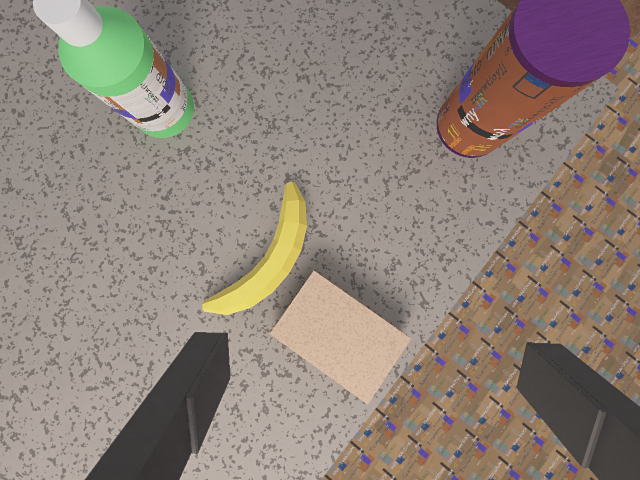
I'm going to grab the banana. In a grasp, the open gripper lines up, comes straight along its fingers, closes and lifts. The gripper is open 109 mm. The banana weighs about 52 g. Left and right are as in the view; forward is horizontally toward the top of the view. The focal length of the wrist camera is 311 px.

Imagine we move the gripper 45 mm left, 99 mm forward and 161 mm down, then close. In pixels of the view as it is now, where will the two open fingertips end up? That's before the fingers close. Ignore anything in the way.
(235, 194) and (354, 197)

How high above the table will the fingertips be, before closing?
9 mm

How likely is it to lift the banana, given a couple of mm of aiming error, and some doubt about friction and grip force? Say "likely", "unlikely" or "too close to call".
likely
